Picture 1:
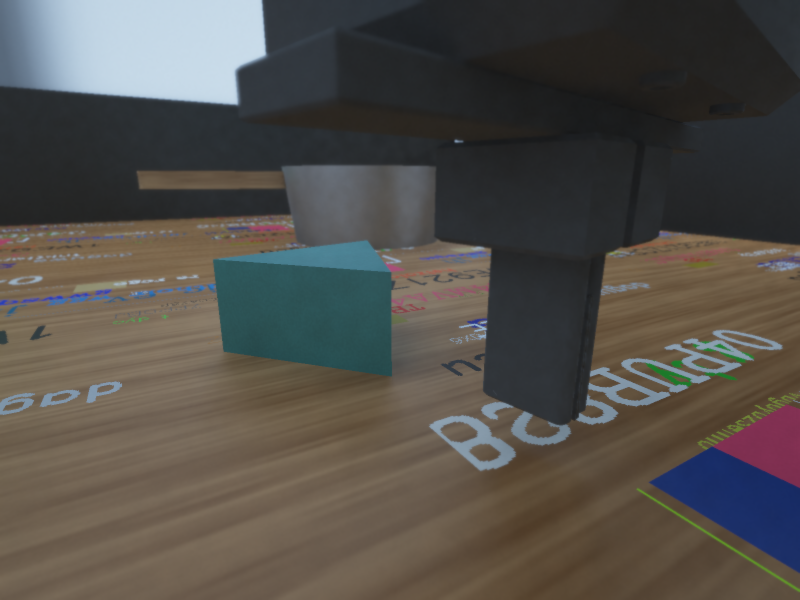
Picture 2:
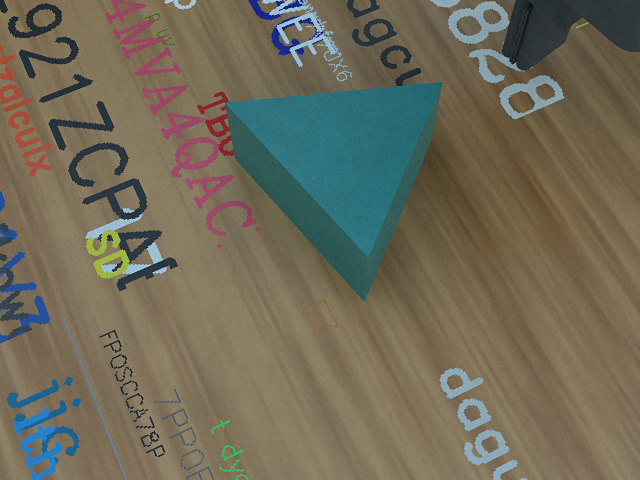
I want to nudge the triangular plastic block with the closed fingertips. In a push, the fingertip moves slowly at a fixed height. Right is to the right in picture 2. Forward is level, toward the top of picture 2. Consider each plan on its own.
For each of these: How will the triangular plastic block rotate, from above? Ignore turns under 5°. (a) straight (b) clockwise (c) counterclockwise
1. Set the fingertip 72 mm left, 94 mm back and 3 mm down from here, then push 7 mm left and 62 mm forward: b
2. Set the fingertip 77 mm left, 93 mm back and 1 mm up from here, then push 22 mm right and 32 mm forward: c
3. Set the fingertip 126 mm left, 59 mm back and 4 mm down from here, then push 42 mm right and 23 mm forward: b
